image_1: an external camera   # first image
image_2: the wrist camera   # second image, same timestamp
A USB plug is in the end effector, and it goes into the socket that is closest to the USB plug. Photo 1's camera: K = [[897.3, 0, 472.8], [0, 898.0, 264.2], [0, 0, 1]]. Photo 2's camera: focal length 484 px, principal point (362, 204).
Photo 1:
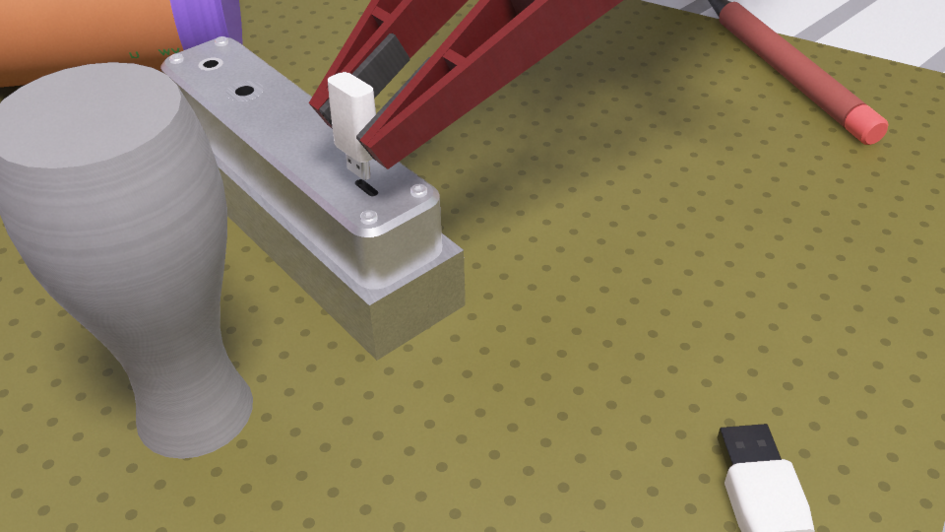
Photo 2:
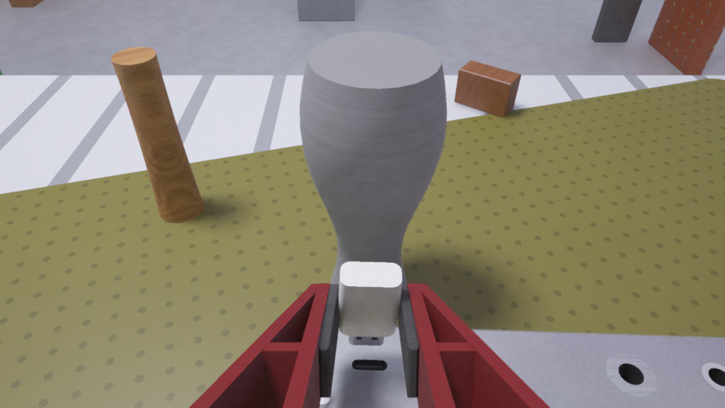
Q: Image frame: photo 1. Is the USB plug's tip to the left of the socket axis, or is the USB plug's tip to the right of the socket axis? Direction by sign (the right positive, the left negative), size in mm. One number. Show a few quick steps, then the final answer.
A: Bottom at (358, 172), socket at (366, 187)
Gap along the axis ≈ 6.6 mm
Pushed straight in, it lands at (361, 193)
Its miss has a component of 5.5 px to the left
Scale that way ≈ 3.86 px/mm
Offset = 5.5 / 3.86 = 1.4 mm
So: -1.4

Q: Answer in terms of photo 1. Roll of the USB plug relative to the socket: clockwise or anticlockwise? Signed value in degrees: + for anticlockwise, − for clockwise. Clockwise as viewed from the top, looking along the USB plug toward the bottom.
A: 2

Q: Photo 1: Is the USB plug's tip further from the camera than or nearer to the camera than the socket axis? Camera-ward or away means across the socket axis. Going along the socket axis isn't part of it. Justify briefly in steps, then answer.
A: Photo 1: bottom at (358, 172), socket at (366, 187)
Photo 2: bottom at (366, 341), socket at (369, 364)
Let g be the gap along the axis, d the offset away from photo 1's camera, and s the offset to the right in photo 1
s ≈ -1.4 mm
In photo 1 it looks 4.0 mm out along the axis: 0.79 g + 0.61 d = 4.0
In photo 2 it looks -1.0 mm across the axis (right is positive): 0.86 d - 0.51 s = -1.0
Solving: g = 6.6 mm, d = -2.0 mm
So: nearer
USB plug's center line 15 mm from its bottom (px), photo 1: (353, 122)
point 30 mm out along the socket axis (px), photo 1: (354, 88)
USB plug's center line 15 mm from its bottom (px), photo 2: (368, 304)
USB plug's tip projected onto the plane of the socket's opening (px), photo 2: (365, 356)
